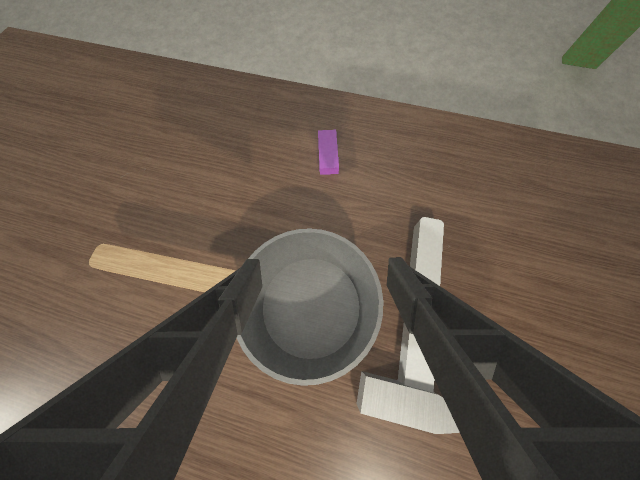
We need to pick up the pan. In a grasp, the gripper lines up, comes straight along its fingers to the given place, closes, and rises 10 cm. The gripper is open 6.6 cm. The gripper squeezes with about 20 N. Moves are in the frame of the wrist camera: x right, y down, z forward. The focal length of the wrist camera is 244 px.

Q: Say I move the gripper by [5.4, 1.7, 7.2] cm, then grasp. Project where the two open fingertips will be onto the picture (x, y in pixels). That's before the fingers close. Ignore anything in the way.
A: [348, 281] and [429, 280]

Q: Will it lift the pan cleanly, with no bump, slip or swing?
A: No

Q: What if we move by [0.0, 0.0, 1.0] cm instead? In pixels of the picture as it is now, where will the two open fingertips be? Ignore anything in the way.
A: [265, 271] and [382, 269]

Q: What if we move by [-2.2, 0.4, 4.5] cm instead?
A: [245, 269] and [339, 268]

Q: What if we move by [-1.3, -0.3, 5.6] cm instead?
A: [261, 259] and [349, 258]

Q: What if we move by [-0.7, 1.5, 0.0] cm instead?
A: [248, 301] and [374, 300]

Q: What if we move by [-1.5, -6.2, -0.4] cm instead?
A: [230, 153] and [360, 150]

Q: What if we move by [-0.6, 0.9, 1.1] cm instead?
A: [255, 287] and [371, 286]

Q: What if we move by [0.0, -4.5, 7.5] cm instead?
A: [282, 207] and [362, 206]

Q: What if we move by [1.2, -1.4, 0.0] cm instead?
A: [284, 247] and [410, 245]
